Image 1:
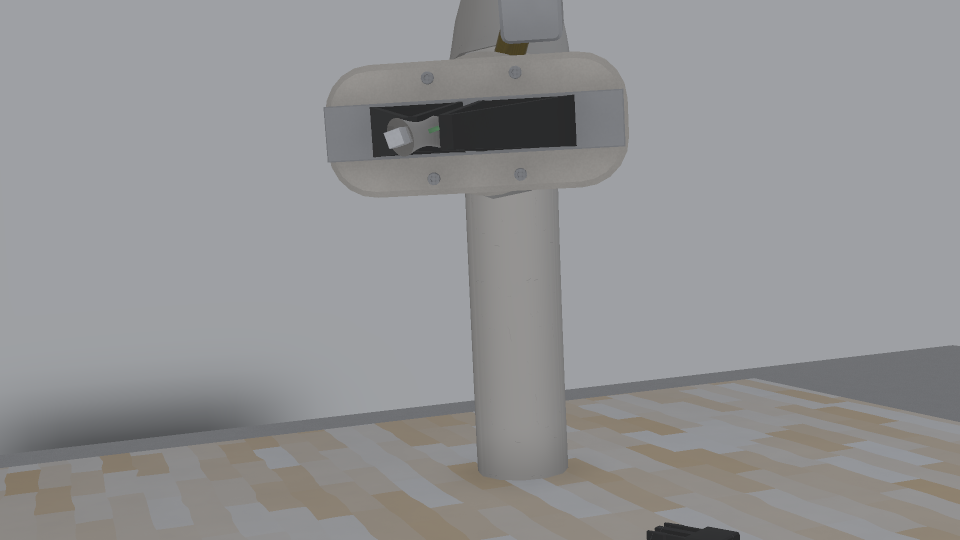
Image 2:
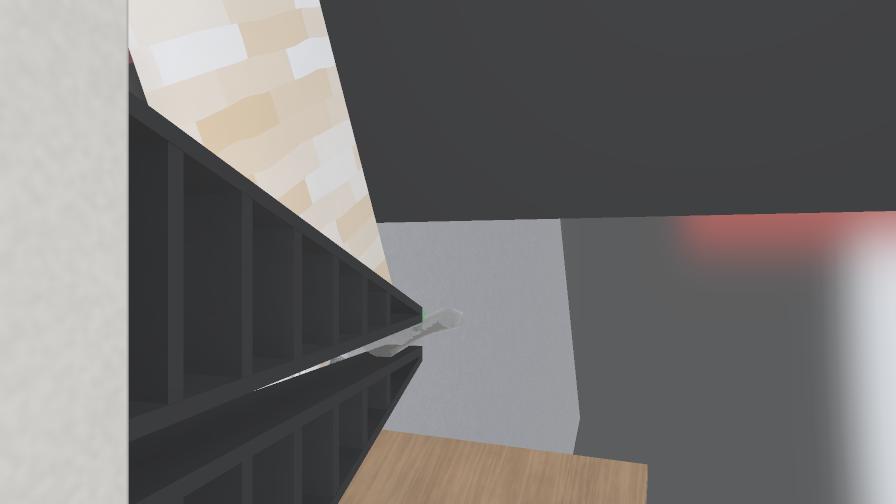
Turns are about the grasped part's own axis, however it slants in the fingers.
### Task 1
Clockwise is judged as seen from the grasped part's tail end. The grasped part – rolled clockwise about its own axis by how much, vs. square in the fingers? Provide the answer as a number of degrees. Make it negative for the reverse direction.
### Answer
+16.8
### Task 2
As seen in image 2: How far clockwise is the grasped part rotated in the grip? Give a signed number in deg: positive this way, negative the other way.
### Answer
+16.8
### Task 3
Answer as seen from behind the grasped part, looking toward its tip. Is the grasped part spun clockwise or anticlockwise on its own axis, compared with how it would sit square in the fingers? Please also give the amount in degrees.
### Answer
16.8 degrees clockwise
